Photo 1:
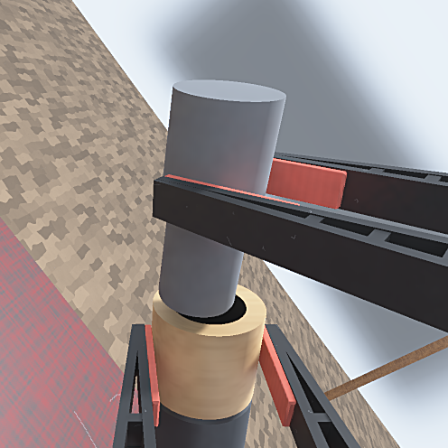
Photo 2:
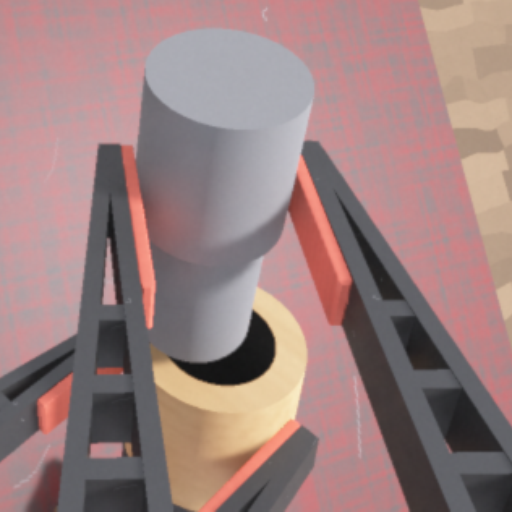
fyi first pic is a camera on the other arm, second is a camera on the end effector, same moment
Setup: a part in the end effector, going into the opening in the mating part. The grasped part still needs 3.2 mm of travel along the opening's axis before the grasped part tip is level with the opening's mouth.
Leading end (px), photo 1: [195, 297]
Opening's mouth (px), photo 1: [208, 304]
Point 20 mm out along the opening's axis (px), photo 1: [217, 220]
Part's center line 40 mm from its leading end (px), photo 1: [226, 106]
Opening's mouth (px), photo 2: [217, 338]
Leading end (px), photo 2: [190, 316]
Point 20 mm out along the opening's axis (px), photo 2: [232, 233]
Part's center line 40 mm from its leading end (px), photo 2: [225, 94]
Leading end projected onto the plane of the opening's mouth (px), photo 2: [188, 331]
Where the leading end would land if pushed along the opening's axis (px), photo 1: [194, 309]
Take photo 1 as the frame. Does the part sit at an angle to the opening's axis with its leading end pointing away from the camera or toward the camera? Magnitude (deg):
Away, 1°
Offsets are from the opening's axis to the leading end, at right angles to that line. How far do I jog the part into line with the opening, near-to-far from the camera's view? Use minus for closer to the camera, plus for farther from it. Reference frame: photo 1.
+3.0 mm
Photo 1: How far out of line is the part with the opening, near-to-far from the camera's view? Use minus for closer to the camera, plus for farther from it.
-3.0 mm
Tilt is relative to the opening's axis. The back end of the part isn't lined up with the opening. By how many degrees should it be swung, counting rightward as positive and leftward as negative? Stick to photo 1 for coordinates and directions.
-3°
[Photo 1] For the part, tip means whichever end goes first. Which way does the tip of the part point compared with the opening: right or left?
Left
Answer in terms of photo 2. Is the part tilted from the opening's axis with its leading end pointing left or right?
Left
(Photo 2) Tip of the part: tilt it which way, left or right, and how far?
2° to the right
